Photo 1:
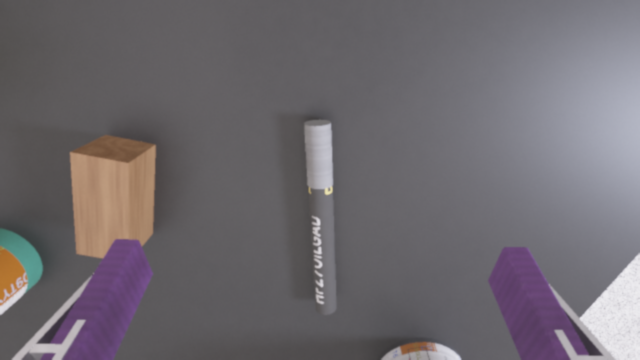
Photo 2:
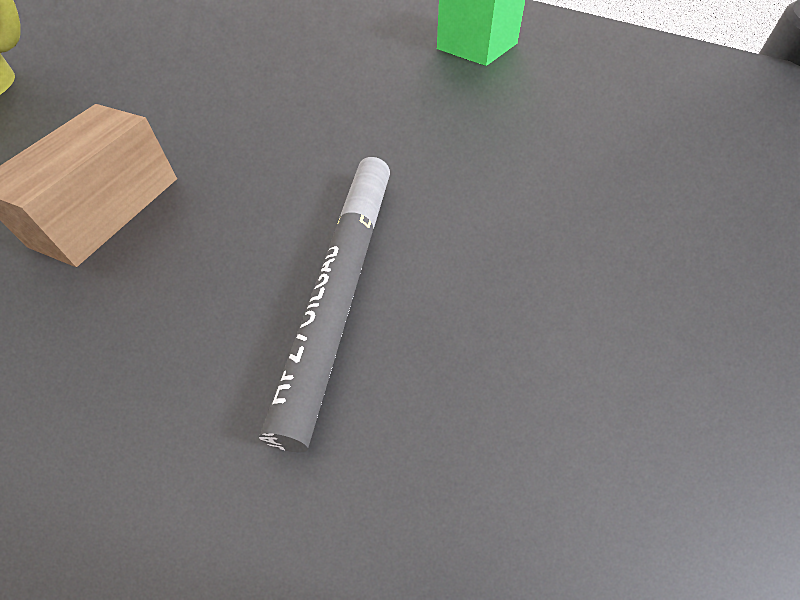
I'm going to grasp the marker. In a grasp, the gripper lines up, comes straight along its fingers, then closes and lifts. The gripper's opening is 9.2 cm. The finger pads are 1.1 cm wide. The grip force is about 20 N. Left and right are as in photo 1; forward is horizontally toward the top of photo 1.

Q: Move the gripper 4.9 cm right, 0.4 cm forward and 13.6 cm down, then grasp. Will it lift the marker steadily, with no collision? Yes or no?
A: No

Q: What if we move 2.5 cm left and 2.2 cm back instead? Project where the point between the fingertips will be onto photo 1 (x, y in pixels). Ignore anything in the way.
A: (232, 325)

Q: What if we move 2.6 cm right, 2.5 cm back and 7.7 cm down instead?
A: (374, 210)
